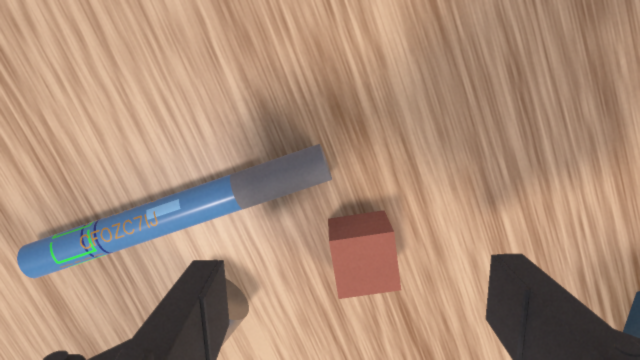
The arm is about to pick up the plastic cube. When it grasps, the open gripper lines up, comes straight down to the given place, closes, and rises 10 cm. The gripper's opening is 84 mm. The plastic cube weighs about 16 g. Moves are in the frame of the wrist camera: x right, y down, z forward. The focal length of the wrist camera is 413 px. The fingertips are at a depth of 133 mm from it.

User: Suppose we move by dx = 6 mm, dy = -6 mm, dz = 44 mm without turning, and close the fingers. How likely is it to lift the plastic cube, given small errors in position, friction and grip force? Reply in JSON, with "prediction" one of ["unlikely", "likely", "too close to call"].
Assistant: {"prediction": "likely"}
